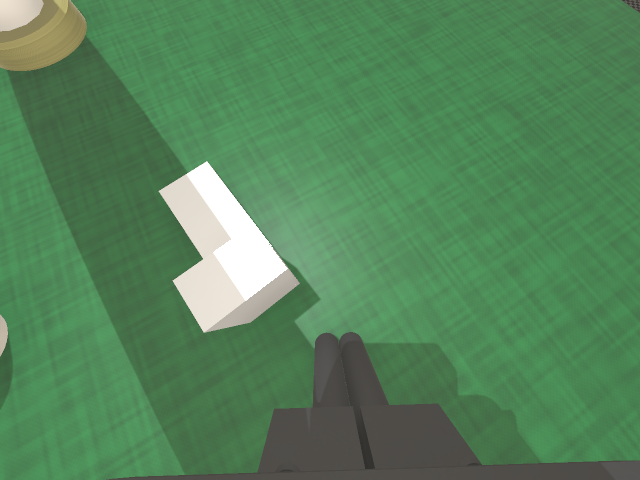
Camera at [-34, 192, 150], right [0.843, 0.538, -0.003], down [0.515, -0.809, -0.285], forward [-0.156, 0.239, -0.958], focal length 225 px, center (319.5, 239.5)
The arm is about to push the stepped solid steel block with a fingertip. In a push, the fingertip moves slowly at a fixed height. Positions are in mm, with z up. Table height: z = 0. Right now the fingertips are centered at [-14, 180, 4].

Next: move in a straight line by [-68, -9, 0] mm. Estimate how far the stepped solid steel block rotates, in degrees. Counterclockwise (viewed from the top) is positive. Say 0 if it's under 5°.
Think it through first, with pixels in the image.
The push goes from [338, 343] to [238, 293].
In the image, it goes mostly left.
The center of mass is at [237, 257]. Projected to the push's height, it's at [246, 262].
The push's line passes below the center of mass.
Pushing left, below the center of mass, turns it clockwise.
Answer: -27
